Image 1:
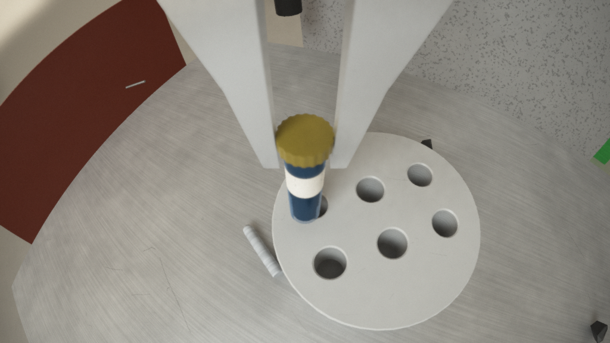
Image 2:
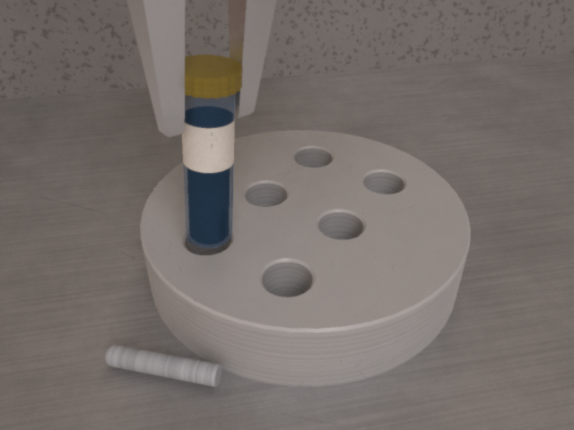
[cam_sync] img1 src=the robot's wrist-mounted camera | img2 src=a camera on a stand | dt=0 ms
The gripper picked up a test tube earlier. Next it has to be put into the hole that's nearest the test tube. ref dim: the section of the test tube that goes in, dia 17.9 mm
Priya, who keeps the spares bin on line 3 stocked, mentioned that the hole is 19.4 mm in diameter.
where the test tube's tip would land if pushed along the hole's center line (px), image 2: (211, 253)
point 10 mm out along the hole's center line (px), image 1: (312, 197)
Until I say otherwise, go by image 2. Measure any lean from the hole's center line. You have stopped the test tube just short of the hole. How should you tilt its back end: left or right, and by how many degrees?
Left, 5°
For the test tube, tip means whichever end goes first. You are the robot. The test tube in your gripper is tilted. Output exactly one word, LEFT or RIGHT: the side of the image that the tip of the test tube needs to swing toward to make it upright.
RIGHT
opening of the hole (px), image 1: (313, 204)
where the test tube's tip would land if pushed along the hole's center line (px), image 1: (306, 217)
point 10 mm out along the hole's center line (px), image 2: (206, 219)
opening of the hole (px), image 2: (208, 238)
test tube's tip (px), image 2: (209, 235)
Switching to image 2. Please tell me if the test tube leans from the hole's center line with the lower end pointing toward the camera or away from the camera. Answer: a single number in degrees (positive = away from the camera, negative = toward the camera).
-2
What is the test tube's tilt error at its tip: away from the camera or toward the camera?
The tip is off by 2° toward the camera.
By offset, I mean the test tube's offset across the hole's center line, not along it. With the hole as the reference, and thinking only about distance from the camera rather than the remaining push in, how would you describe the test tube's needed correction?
Further from the camera
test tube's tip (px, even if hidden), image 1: (304, 210)
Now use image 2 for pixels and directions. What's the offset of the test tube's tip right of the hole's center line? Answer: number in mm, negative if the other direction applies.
1
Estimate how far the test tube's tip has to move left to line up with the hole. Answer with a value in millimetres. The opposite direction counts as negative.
1
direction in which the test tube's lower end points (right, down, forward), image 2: [-0.07, 0.82, 0.56]
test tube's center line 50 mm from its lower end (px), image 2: (208, 117)
